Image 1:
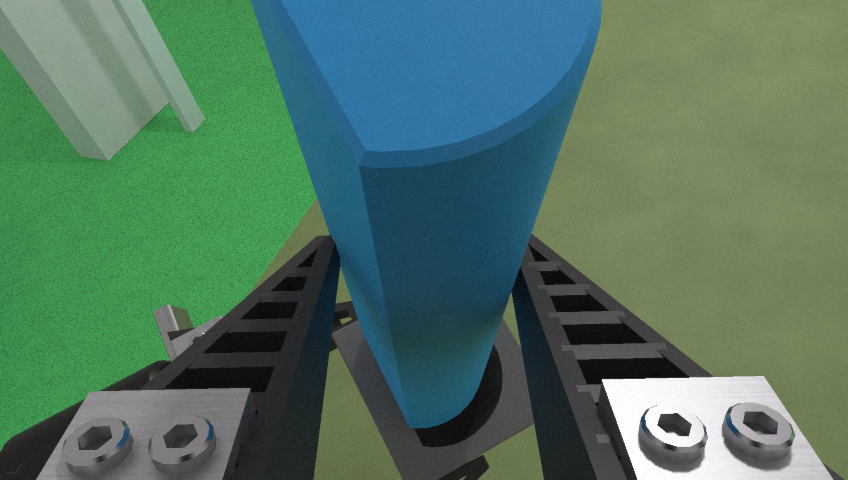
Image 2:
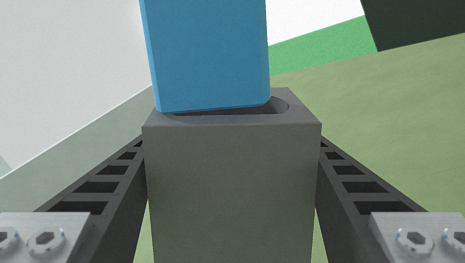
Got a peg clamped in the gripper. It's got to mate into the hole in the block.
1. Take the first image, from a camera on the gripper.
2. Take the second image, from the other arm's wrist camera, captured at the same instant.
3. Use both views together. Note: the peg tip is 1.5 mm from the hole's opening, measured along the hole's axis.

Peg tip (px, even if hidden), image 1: [418, 362]
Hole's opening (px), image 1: [433, 374]
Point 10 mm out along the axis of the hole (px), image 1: [435, 368]
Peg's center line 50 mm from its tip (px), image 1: [414, 302]
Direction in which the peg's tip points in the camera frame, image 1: [0.01, 0.42, 0.91]
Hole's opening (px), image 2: [228, 104]
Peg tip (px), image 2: [213, 102]
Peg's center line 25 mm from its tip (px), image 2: [204, 16]
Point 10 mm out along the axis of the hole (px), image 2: [228, 72]
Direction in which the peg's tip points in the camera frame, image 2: [0.09, 0.94, 0.33]
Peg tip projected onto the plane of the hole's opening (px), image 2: [213, 106]
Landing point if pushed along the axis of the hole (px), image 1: [418, 363]
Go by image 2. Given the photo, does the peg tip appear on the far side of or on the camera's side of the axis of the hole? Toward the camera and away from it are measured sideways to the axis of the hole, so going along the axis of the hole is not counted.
Camera's side
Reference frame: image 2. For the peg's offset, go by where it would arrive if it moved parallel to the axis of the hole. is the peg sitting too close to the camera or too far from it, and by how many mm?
too close to the camera, 2.3 mm
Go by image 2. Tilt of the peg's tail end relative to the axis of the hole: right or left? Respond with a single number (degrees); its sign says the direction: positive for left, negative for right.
5
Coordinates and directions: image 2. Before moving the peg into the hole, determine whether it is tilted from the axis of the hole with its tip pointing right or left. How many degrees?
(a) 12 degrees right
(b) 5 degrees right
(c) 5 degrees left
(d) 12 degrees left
b
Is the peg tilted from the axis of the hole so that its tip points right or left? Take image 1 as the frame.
Right
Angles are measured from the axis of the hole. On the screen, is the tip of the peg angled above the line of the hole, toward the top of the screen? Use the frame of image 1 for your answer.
No
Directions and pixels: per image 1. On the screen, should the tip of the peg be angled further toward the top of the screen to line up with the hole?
Yes
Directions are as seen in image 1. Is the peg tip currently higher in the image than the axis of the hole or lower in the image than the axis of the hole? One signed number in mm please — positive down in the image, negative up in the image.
-2.9
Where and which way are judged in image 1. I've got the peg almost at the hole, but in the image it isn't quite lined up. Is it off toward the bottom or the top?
top
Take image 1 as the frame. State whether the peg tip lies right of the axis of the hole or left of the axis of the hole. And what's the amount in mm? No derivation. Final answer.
Left, 4.1 mm
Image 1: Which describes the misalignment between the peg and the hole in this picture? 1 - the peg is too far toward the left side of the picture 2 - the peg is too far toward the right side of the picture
1
